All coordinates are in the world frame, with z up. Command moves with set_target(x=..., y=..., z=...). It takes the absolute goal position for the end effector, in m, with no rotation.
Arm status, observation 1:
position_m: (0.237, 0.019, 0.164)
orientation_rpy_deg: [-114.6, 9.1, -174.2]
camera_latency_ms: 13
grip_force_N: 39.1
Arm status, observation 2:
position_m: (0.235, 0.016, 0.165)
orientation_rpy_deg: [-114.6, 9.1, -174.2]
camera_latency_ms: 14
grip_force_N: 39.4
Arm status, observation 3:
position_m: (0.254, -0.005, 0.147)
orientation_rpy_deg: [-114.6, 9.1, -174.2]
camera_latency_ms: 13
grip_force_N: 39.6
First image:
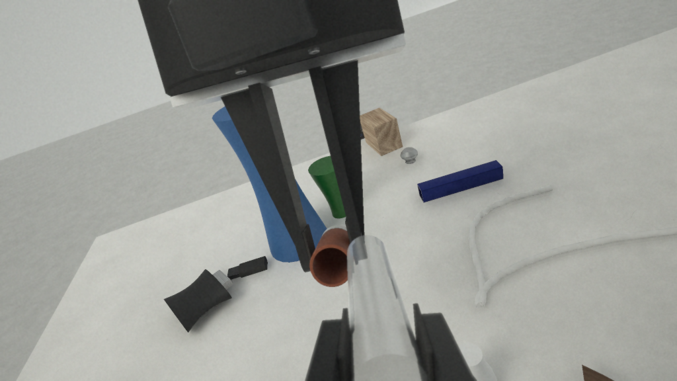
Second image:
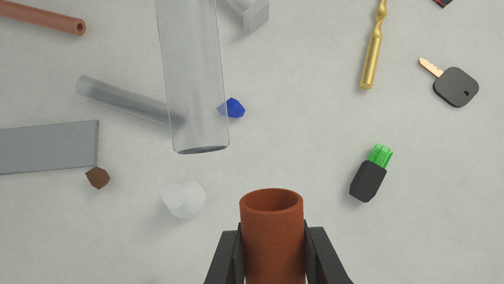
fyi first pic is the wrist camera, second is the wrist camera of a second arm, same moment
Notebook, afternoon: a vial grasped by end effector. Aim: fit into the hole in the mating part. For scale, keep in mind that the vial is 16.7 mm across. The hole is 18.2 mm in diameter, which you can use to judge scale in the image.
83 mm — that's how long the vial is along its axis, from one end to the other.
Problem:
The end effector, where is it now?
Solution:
(0.254, -0.005, 0.147)
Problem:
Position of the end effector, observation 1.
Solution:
(0.237, 0.019, 0.164)
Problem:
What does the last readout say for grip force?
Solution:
39.6 N
